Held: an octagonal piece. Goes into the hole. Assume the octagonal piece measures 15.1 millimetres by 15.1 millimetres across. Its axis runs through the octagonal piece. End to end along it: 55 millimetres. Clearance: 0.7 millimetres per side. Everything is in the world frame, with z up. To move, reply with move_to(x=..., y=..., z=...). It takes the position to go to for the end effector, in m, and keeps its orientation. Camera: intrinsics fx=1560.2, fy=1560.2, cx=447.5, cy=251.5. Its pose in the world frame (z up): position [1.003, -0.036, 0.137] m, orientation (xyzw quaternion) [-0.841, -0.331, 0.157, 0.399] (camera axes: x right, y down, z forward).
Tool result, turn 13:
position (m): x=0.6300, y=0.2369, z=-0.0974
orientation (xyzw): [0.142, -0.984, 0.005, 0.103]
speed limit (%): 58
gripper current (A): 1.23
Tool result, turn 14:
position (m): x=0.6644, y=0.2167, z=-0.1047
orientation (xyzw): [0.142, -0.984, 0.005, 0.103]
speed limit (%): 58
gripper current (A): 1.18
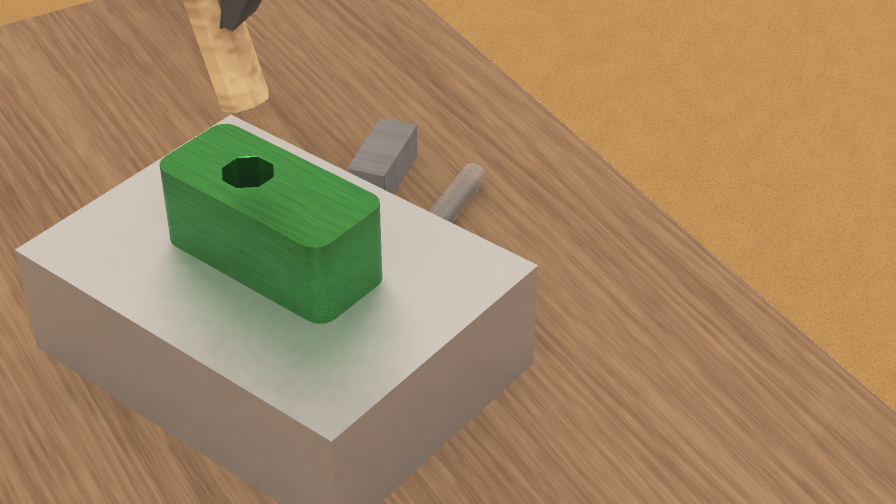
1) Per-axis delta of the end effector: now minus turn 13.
x=0.0344, y=-0.0202, z=-0.0073
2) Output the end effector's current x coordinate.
0.6644
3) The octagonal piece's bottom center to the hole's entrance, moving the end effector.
move_to(x=0.6658, y=0.2135, z=-0.1292)
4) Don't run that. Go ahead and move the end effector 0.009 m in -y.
move_to(x=0.6644, y=0.2077, z=-0.1047)
